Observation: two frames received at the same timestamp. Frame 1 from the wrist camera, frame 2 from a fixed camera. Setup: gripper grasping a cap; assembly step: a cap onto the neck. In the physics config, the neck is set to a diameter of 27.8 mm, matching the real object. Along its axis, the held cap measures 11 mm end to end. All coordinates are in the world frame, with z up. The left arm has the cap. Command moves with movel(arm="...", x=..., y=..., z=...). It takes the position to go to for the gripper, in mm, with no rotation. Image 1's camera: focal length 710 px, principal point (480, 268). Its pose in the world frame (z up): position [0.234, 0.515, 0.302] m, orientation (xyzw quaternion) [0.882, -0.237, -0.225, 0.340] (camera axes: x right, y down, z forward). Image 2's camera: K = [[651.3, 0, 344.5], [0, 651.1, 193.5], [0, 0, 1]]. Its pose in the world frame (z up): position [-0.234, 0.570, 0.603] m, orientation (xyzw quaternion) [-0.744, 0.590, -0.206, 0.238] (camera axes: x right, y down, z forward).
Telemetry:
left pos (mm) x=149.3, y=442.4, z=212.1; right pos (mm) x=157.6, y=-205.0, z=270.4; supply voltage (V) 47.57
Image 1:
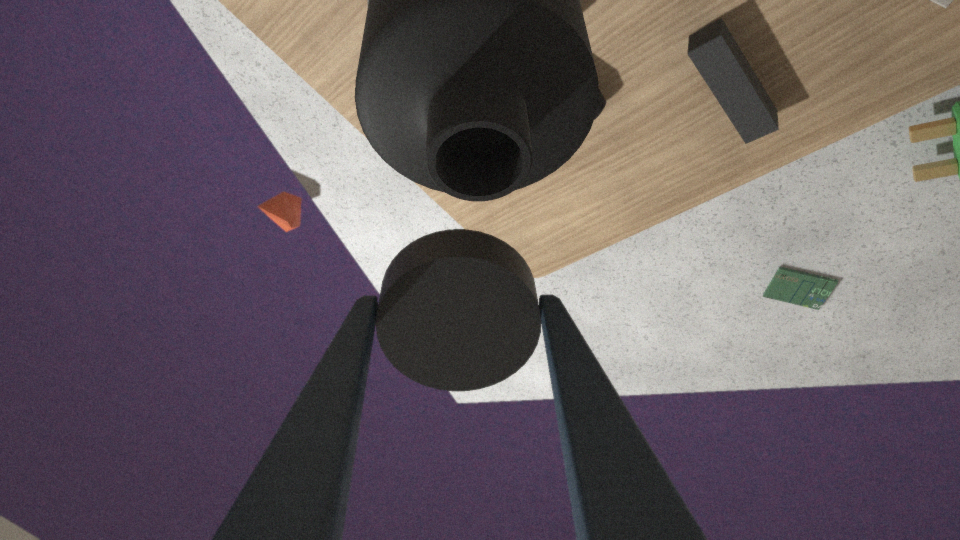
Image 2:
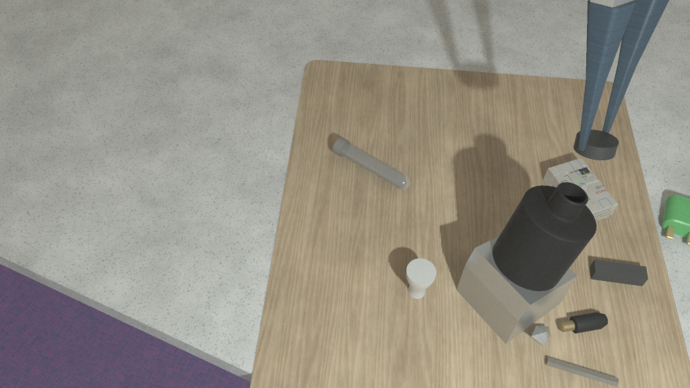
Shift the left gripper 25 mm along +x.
movel(arm="left", x=174.3, y=442.4, z=212.1)

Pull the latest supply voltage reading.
47.57 V
